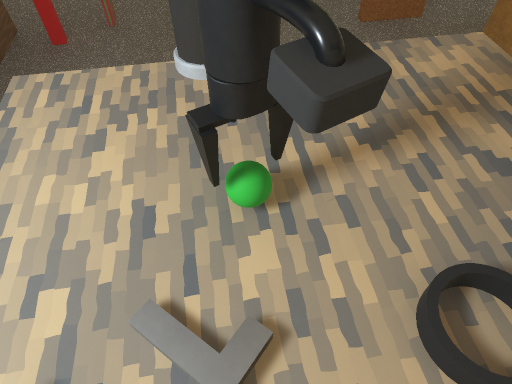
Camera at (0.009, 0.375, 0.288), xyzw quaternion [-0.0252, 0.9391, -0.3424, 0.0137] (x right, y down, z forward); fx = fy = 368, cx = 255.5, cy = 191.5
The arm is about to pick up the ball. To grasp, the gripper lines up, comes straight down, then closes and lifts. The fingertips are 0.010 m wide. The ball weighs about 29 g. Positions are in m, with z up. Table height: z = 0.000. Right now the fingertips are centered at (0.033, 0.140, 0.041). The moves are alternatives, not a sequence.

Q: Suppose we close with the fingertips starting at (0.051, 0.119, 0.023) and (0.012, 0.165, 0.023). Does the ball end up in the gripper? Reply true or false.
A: true

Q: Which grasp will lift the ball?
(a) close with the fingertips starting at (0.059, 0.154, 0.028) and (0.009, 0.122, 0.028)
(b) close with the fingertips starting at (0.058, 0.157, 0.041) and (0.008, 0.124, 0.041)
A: (a)

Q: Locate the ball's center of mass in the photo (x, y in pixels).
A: (248, 184)

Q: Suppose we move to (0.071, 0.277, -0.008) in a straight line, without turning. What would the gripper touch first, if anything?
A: The ball

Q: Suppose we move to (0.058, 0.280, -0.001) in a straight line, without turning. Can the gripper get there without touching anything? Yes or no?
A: No
